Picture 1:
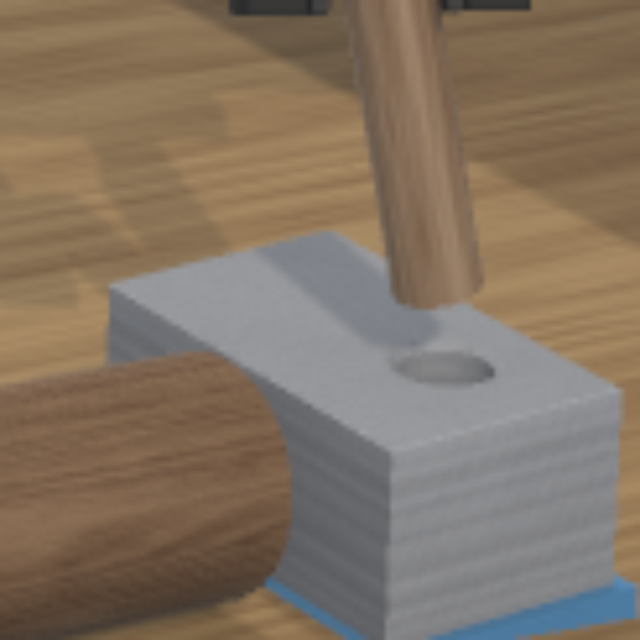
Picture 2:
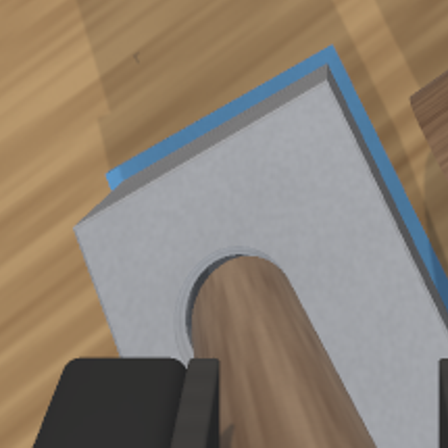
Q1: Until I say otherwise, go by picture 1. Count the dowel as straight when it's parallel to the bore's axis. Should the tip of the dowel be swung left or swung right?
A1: It should be swung left.
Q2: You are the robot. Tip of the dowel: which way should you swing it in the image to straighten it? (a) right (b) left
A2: b
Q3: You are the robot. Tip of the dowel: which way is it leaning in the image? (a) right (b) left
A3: a
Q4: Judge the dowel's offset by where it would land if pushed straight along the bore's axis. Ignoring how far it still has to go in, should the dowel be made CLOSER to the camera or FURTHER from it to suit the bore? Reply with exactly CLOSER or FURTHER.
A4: FURTHER
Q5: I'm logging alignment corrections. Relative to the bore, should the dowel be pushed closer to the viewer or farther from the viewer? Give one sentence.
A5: It should be pushed farther from the viewer.
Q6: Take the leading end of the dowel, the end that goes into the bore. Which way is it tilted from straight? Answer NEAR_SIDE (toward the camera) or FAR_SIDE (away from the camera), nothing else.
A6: FAR_SIDE
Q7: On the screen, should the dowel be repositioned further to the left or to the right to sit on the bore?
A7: It should be repositioned further to the right.
